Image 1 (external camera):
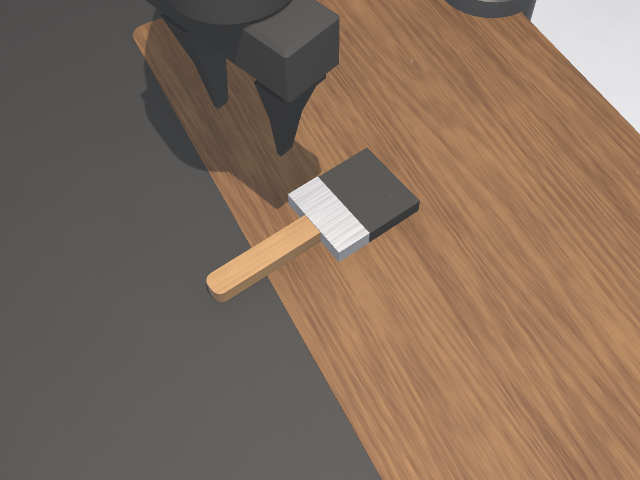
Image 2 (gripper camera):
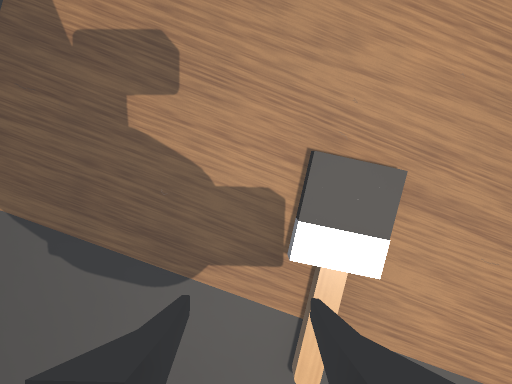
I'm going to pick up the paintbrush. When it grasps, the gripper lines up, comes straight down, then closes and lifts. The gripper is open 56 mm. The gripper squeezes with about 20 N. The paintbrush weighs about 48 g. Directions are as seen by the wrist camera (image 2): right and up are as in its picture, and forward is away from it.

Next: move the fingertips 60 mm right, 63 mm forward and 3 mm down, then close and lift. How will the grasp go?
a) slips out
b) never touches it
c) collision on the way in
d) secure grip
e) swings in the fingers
d
